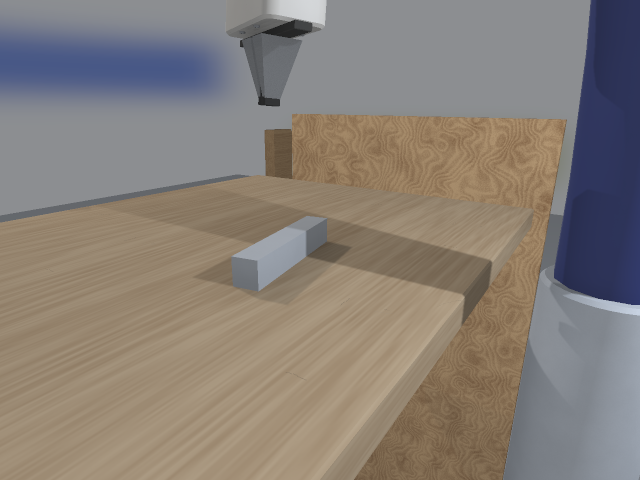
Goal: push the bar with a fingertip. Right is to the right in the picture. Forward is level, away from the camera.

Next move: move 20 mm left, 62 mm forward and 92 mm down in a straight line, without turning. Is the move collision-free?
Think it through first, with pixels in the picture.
Path of the gripper's tip: (268, 105) to (259, 194)
Height above the table: 139 mm to 48 mm
Nothing is in the way.
Answer: Yes
